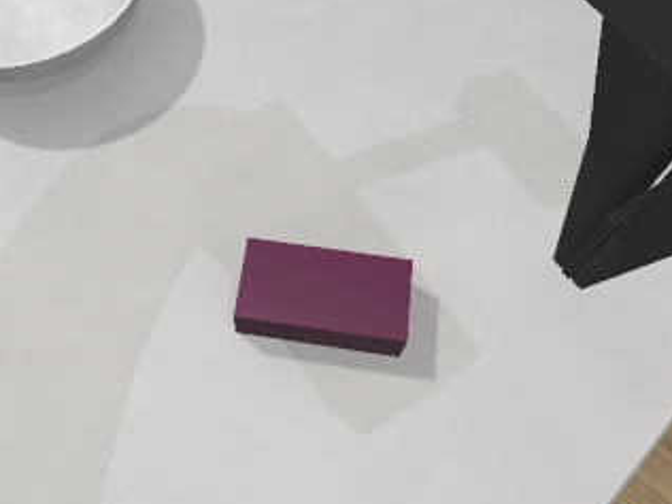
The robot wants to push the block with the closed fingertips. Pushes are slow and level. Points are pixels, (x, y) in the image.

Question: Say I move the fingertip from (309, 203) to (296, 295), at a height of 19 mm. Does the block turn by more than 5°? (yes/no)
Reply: yes
